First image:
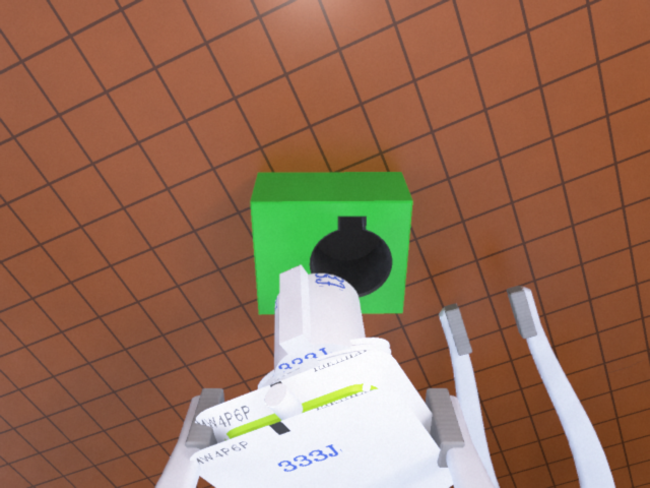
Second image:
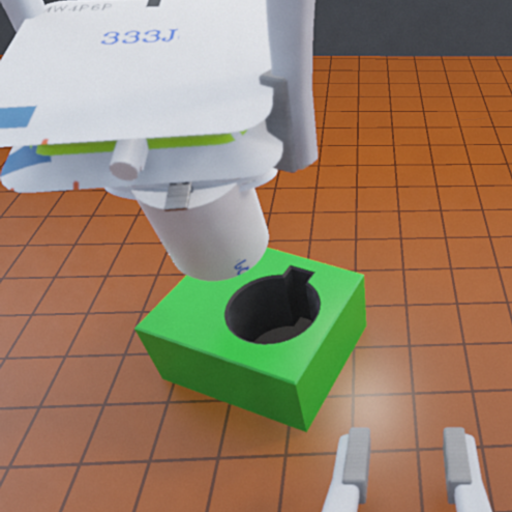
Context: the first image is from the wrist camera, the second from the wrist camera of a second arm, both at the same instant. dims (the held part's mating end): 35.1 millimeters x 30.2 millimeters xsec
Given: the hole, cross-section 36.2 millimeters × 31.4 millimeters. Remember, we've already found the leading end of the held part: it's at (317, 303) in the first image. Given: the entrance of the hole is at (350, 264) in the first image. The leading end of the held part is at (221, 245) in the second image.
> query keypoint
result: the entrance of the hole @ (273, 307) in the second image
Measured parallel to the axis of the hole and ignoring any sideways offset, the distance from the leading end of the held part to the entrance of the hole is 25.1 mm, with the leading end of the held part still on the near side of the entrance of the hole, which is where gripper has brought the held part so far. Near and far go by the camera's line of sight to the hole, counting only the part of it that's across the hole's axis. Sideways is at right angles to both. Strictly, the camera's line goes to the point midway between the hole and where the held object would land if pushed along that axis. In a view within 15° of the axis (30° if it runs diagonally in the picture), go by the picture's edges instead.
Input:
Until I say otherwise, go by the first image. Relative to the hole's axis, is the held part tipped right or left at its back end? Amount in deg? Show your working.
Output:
Tip at (317, 303)
50 mm back along its center line: (326, 427)
If it were straight, that would be at (317, 409)
The difference has a component of 7.4 px right
At about 3.56 px/mm, that's 7.4 / 3.56 = 2.1 mm
Its back end leans asin(2.1 / 50) = 2° that way, so its tip points left
Answer: Right, 2°
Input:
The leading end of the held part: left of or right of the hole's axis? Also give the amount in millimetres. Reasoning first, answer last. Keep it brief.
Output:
Tip at (317, 303), hole at (350, 264)
Gap along the axis ≈ 25.1 mm
Pushed straight in, it lands at (317, 266)
Its miss has a component of 34.0 px left
Scale that way ≈ 2.49 px/mm
Offset = 34.0 / 2.49 = 13.7 mm
Answer: Left, 13.7 mm
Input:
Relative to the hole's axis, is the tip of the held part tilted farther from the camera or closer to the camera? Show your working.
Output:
If it were straight, the held part would be seen about 36° from end-on
It's seen about 45° from end-on
Its back end leans 45 - 36 = 9° farther from the camera, so its tip points closer to the camera
Answer: Closer
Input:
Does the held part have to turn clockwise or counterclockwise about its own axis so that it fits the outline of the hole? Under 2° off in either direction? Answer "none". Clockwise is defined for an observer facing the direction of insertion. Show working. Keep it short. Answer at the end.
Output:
Across its tip, its midline runs from (282, 317) to (352, 288)
Matched to the hole, that would run from (277, 304) to (356, 301)
So it's rolled about 28° counterclockwise
Answer: Clockwise
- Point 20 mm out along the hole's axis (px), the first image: (354, 292)
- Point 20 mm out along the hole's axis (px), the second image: (263, 265)
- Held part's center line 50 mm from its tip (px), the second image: (162, 110)
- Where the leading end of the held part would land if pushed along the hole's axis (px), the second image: (238, 298)
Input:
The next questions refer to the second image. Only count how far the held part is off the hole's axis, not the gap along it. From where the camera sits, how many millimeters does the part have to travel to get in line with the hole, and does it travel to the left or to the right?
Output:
10.6 mm, to the right
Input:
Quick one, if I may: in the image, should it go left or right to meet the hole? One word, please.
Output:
right
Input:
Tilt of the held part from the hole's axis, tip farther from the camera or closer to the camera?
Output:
Farther
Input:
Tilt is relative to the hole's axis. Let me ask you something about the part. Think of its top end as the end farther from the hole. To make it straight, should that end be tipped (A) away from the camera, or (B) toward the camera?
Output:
A
